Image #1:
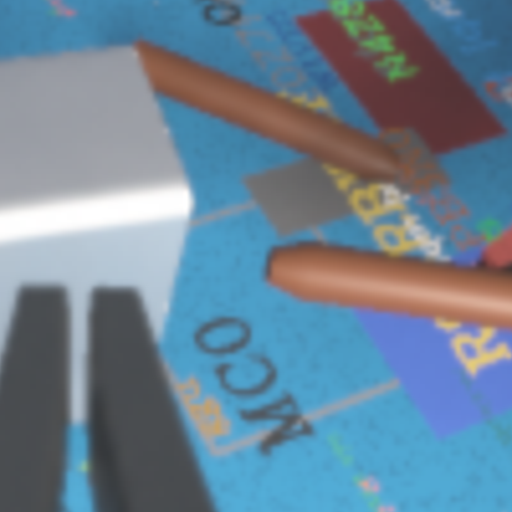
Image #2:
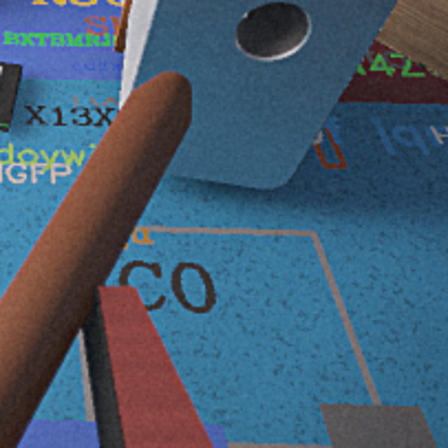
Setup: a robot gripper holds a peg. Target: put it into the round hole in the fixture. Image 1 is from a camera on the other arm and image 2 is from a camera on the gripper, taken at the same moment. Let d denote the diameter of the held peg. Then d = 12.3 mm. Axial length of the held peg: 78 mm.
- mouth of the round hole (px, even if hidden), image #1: [137, 206]
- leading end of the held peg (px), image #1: [268, 265]
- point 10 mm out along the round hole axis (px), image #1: [183, 200]
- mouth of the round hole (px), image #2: [272, 32]
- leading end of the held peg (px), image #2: [172, 87]
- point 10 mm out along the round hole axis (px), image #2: [275, 63]
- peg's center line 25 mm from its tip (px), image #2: [121, 175]
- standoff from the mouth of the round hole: 22.2 mm
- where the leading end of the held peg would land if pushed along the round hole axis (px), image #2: [175, 18]
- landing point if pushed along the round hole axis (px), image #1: [164, 280]

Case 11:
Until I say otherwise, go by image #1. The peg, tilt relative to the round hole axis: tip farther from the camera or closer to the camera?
farther

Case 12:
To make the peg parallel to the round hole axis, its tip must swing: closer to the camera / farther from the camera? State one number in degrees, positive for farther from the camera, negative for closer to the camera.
-9

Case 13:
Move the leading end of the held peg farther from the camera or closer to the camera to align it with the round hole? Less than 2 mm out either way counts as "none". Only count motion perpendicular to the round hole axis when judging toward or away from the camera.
farther

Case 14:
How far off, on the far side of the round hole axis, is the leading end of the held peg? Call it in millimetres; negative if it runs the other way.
-11.9

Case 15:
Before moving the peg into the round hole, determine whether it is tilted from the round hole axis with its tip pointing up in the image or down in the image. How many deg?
16° up

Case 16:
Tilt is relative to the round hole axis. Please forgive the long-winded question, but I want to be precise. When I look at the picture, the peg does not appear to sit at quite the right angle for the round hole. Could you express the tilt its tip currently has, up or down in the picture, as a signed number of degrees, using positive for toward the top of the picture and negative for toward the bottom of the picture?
+16°

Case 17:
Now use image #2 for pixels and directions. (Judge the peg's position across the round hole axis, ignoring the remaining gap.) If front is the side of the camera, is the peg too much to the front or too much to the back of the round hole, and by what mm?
Too much to the front, 6.6 mm.

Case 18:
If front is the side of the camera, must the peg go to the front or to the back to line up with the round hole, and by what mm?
To the back, 6.6 mm.
